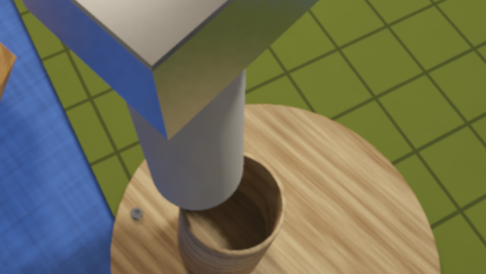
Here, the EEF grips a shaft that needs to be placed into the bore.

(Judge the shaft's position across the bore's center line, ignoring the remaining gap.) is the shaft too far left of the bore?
yes

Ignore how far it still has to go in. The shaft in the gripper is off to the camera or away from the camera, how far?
Away from the camera, 6.2 mm.

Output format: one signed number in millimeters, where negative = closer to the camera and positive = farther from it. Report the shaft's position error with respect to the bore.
6.2

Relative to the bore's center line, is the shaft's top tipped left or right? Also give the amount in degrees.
Left, 6.1°

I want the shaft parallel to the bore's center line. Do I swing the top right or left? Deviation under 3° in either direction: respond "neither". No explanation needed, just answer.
Right
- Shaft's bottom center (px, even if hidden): [196, 166]
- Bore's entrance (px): [233, 200]
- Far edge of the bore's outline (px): [242, 155]
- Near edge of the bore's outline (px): [222, 248]
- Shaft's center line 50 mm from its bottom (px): [184, 89]
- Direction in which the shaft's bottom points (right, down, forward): [0.10, 0.52, 0.85]
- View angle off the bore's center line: 17.9°
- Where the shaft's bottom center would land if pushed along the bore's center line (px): [196, 170]
